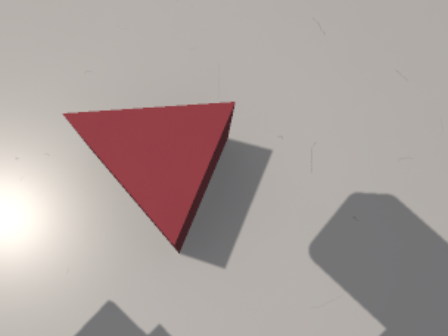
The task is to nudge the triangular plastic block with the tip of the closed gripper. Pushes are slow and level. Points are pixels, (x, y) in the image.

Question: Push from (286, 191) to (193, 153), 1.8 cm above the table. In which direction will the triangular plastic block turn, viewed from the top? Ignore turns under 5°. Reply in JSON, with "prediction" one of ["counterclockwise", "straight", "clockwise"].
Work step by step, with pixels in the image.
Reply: In the image, it goes mostly left.
The center of mass is at (161, 167).
The push's line passes above the center of mass.
Pushing left, above the center of mass, turns it counterclockwise.
Answer: {"prediction": "counterclockwise"}
